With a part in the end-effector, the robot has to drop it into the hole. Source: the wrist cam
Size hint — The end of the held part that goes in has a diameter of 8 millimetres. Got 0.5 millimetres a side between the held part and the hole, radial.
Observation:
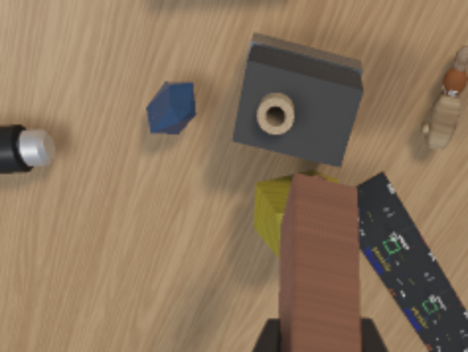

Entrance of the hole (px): (275, 116)
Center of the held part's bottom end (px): (317, 183)
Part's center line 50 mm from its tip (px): (318, 248)
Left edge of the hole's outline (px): (265, 115)
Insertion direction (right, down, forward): [0.02, -0.59, 0.81]
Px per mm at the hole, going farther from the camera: 2.3
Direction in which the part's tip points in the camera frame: [0.02, -0.59, 0.81]
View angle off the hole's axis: 19°
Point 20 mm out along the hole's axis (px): (272, 133)
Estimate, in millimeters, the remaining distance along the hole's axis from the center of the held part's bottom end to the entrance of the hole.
Can't tell exactly at this size: roughly 34 to 63 mm. A closer look would settle it.
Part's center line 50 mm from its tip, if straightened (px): (318, 248)
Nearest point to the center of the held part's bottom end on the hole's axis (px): (269, 152)
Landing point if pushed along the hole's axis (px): (317, 144)
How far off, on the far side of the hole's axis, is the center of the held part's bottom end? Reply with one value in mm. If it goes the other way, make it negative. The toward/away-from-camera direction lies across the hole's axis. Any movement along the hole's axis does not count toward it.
10.9
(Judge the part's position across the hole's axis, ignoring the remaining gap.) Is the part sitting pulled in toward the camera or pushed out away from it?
Pushed out away from the camera, 10.9 mm.
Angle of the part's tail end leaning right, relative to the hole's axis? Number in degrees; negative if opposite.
0
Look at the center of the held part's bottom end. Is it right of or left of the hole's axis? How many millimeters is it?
Right, 19.4 mm
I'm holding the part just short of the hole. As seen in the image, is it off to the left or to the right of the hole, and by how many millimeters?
To the right, 19.4 mm
